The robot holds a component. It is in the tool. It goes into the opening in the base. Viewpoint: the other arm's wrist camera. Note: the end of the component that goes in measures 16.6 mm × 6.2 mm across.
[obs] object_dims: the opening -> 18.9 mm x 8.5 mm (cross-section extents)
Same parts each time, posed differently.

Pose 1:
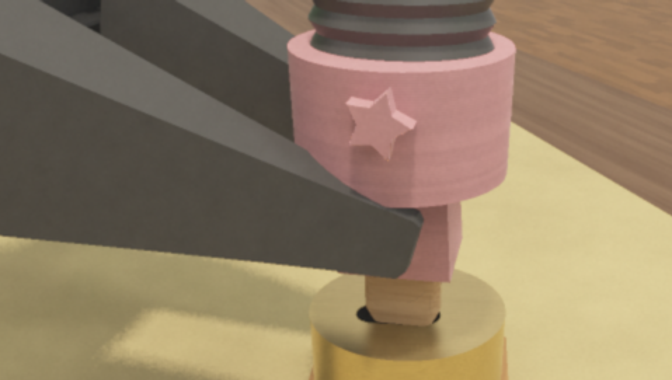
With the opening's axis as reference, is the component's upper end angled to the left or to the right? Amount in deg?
0°

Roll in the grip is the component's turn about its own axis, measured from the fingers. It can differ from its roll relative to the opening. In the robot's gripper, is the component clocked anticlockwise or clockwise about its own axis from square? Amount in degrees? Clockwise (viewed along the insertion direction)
Anticlockwise, 5°

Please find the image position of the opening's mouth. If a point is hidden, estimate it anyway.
(398, 314)

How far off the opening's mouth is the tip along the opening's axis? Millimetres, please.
0 mm

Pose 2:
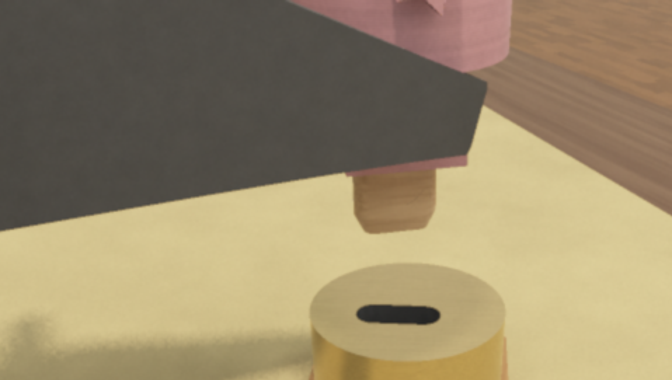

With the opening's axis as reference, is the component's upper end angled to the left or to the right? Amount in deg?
0°

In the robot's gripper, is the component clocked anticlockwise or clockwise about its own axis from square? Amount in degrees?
Clockwise, 13°

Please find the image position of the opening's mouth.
(398, 314)

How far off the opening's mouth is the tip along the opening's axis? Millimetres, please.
23 mm

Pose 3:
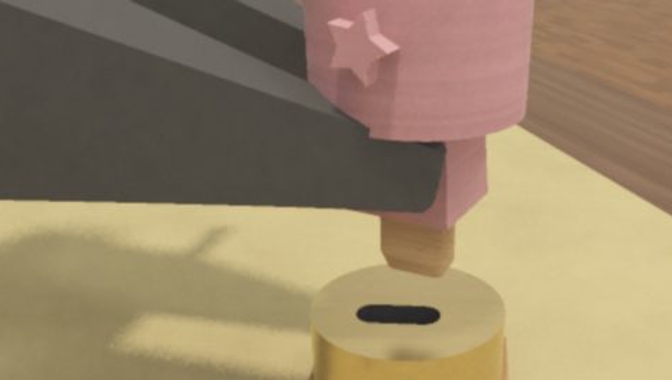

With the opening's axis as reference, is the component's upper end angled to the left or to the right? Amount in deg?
0°

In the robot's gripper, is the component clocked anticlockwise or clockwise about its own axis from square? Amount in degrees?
Clockwise, 13°

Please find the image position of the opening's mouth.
(398, 314)

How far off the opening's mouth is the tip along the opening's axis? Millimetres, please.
11 mm

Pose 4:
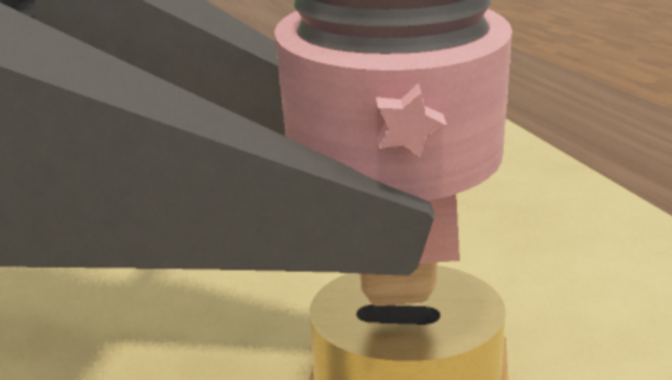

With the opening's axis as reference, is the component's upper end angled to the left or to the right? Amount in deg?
Left, 1°

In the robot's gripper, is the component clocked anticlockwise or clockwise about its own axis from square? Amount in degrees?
Anticlockwise, 11°

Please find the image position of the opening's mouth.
(398, 314)

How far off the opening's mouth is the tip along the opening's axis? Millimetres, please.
4 mm
